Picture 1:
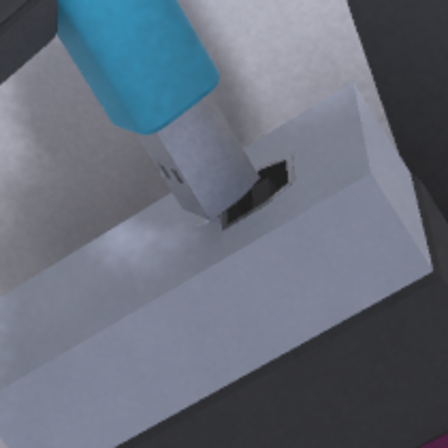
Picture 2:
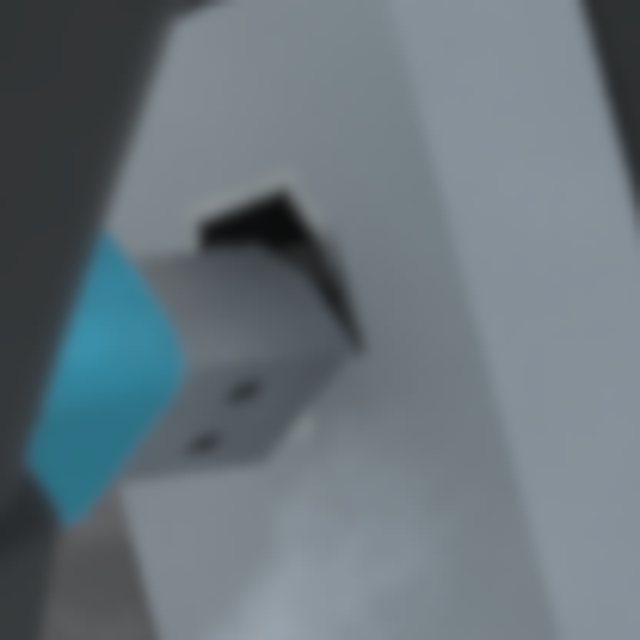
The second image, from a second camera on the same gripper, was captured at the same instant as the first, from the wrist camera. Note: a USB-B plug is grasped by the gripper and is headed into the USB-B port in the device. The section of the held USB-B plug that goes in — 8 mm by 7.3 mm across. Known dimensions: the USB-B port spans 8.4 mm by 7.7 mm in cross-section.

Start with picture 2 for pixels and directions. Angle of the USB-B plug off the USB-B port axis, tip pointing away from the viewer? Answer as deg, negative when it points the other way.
-2
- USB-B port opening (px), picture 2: (262, 282)
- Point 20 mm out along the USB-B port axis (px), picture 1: (154, 39)
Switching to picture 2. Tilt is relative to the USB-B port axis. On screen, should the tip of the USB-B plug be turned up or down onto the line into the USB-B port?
up
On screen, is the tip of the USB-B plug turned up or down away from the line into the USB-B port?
down
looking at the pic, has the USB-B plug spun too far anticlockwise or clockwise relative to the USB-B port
anticlockwise
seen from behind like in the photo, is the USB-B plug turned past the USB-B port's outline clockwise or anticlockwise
anticlockwise
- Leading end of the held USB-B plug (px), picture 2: (271, 346)
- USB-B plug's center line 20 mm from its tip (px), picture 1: (128, 38)
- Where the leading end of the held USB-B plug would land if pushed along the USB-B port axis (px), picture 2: (297, 342)
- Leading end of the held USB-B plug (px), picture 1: (223, 196)
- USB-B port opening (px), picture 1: (257, 189)
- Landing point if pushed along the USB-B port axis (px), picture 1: (232, 208)
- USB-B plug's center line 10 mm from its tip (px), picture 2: (112, 364)
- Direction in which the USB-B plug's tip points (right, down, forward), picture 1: [0.52, 0.71, 0.48]
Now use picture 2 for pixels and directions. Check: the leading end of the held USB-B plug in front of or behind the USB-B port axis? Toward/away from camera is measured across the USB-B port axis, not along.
In front
